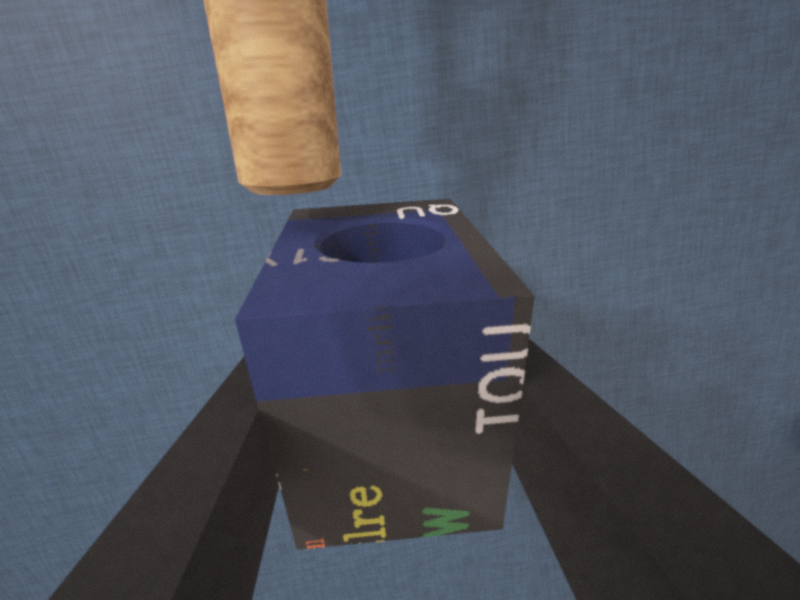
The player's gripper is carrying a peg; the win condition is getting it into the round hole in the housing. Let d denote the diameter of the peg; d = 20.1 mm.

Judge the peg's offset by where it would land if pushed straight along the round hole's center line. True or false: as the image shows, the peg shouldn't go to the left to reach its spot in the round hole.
True
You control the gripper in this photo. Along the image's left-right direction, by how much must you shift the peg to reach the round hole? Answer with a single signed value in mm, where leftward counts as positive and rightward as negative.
-16.8 mm
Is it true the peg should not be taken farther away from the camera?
Yes
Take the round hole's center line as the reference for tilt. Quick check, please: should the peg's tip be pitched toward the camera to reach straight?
No
